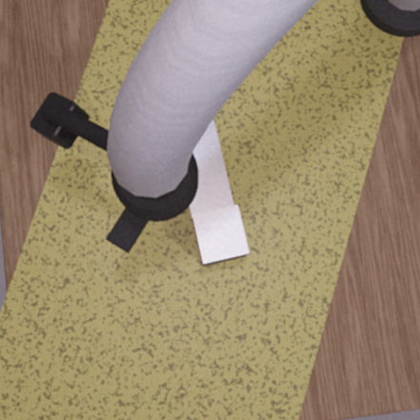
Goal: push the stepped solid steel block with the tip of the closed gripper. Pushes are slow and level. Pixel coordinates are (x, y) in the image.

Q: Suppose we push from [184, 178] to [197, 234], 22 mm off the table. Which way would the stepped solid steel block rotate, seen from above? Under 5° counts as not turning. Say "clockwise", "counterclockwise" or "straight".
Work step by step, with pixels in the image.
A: In the image, it goes mostly down.
The center of mass is at [213, 213].
The push's line passes left of the center of mass.
Pushing down, left of the center of mass, turns it counterclockwise.
Answer: counterclockwise
